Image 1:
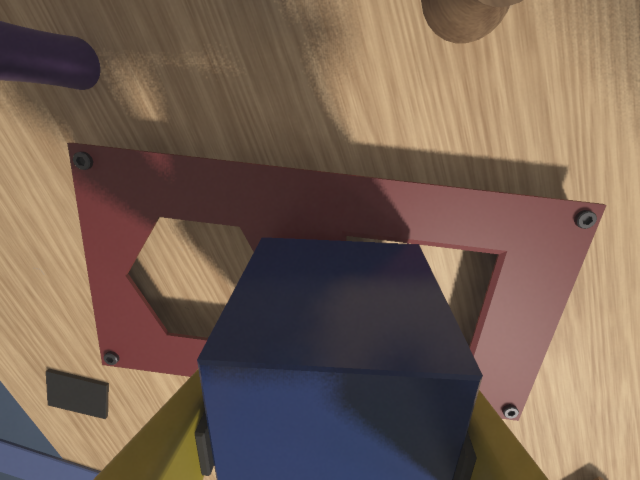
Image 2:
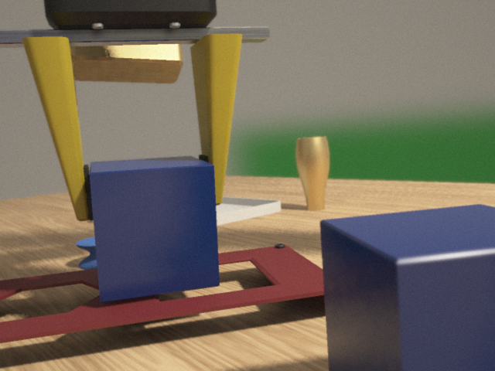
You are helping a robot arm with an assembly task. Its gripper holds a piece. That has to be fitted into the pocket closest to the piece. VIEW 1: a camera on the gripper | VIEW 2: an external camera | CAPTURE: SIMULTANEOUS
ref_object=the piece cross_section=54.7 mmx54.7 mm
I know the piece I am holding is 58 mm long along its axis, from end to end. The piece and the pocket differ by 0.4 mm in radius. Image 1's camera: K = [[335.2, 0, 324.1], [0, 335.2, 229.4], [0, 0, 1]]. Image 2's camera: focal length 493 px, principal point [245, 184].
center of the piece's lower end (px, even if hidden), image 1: [336, 304]
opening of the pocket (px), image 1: [408, 311]
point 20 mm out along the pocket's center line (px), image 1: [418, 345]
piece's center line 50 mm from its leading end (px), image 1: [333, 427]
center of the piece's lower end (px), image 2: [155, 276]
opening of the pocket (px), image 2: [210, 276]
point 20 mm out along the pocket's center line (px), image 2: [207, 238]
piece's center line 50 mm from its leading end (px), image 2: [148, 180]
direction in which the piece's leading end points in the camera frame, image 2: [0.04, 0.99, 0.15]
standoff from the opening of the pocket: 3.5 mm
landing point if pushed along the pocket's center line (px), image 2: [155, 283]
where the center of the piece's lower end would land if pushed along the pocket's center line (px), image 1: [336, 299]

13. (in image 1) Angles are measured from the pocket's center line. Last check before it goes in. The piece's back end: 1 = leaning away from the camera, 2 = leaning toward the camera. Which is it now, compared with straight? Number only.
1

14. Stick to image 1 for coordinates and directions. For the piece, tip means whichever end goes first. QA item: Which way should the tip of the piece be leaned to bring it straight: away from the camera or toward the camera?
The tip should be leaned 4° away from the camera.

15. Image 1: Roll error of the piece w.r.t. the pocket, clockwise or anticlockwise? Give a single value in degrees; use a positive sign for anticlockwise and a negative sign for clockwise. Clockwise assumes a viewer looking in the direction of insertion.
4

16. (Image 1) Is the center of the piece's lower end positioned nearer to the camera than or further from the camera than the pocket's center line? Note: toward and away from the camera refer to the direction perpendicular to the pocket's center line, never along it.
nearer

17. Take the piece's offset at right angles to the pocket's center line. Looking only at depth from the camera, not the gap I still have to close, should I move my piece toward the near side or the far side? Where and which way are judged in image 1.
Toward the far side.

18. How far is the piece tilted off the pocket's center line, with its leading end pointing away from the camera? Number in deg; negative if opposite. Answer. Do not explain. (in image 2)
3

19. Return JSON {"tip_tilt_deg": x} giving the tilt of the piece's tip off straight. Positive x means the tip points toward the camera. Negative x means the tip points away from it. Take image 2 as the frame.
{"tip_tilt_deg": -3}
